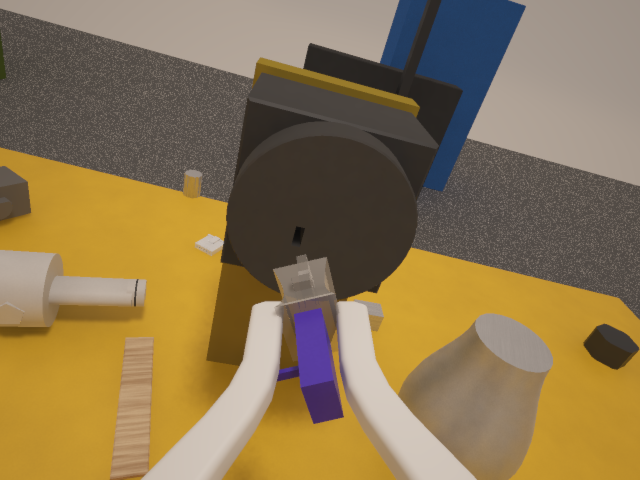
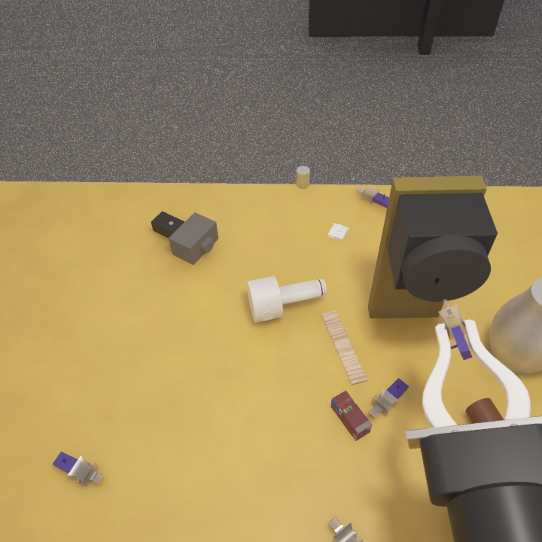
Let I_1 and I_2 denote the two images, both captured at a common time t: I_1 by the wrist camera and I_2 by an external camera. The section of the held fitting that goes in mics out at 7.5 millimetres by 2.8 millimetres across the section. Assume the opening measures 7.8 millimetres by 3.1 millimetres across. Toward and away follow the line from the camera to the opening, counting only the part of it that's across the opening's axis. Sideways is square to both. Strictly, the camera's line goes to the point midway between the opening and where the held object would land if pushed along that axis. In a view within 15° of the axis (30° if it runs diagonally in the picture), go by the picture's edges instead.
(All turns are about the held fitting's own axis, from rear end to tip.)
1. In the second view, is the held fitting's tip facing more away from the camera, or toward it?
Away
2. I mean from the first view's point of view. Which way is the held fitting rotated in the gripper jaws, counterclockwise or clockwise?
Counterclockwise
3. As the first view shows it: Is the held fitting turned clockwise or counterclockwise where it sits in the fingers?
Counterclockwise
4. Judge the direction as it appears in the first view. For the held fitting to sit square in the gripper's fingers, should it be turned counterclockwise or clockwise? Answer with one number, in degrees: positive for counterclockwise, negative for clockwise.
-12
